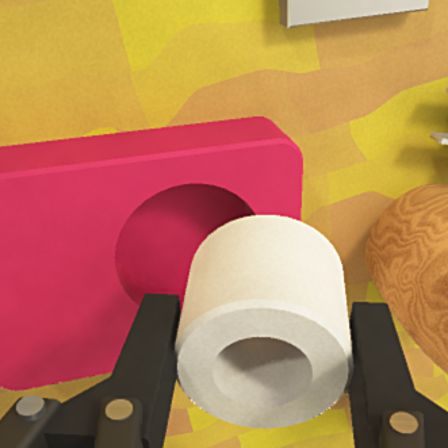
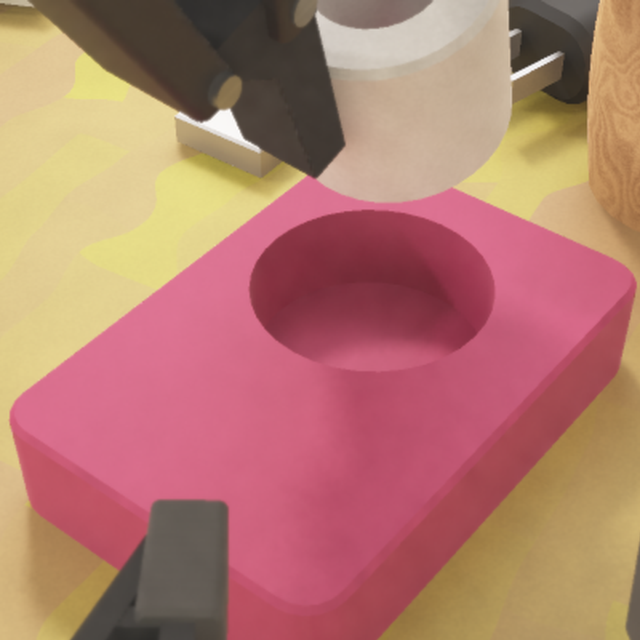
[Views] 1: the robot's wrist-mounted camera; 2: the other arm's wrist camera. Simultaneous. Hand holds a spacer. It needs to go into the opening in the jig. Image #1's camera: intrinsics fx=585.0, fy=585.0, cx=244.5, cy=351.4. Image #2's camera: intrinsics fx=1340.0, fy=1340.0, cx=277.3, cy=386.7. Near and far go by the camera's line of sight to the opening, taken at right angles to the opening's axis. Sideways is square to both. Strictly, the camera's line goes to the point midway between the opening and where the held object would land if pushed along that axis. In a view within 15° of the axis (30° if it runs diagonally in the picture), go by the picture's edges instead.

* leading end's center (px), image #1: (266, 282)
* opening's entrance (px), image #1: (191, 256)
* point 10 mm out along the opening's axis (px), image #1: (199, 274)
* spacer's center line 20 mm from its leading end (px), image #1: (263, 337)
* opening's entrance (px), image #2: (371, 285)
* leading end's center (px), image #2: (397, 108)
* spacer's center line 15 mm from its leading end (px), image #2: (387, 47)
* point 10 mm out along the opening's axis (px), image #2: (372, 240)
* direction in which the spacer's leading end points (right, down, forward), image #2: [0.18, 0.44, 0.88]
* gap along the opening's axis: 26.9 mm
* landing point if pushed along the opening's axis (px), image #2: (392, 236)
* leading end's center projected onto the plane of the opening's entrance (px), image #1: (236, 232)
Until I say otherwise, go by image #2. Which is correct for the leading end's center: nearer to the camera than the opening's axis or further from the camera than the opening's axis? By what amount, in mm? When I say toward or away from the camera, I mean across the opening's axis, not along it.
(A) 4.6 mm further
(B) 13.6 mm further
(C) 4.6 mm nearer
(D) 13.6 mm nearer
B
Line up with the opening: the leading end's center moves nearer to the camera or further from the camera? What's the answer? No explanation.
nearer
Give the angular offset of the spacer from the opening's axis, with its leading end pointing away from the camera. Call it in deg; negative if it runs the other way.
19
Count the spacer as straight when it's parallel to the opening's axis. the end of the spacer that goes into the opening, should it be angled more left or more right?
left
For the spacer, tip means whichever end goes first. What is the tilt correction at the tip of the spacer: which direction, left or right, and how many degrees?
Left, 8°
